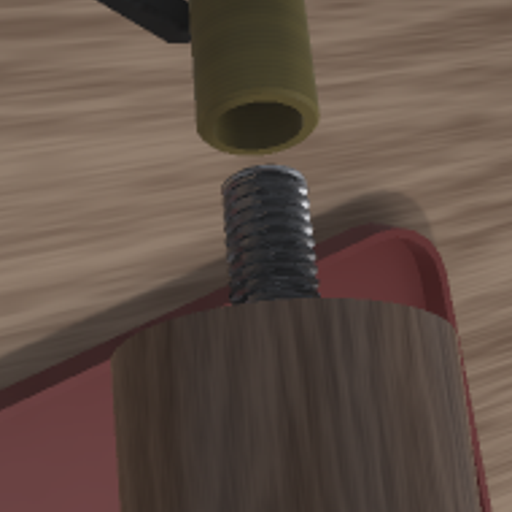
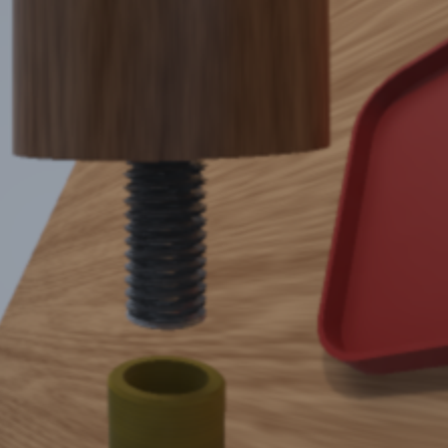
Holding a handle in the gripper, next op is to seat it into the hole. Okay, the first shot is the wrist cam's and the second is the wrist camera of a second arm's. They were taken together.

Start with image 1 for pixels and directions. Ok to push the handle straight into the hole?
Yes. It's lined up and straight, so push it straight in.
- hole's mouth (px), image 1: (258, 126)
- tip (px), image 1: (263, 184)
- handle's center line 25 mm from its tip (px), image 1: (291, 465)
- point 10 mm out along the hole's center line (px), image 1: (267, 222)
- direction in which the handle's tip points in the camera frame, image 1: [-0.04, -0.90, 0.44]
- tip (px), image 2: (165, 317)
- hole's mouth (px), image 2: (165, 376)
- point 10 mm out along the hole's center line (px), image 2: (165, 278)
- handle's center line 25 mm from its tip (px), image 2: (164, 51)
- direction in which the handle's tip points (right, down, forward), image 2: [0.04, 0.98, 0.20]
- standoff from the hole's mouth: 6.1 mm
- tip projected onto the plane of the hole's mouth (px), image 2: (165, 376)
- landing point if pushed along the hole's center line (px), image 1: (258, 126)
